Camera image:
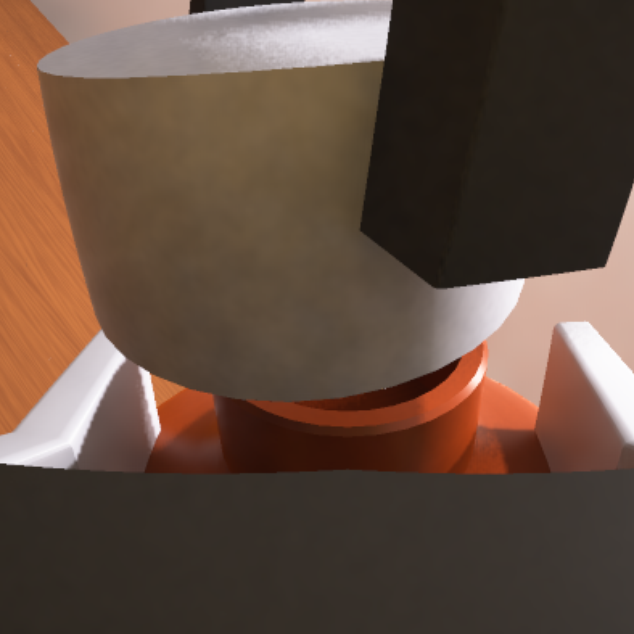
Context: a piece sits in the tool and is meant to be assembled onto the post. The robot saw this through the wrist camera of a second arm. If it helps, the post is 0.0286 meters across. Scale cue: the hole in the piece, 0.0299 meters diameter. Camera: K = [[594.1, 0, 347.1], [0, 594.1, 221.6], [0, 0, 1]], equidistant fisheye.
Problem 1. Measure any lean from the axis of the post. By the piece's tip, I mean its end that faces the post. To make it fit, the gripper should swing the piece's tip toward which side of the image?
Left
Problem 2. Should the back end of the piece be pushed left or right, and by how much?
Right, 2°
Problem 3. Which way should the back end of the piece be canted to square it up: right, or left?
It should be canted right.
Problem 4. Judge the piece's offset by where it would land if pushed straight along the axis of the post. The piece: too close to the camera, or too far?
Too close
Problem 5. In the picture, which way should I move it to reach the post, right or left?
right
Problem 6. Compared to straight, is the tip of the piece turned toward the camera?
No
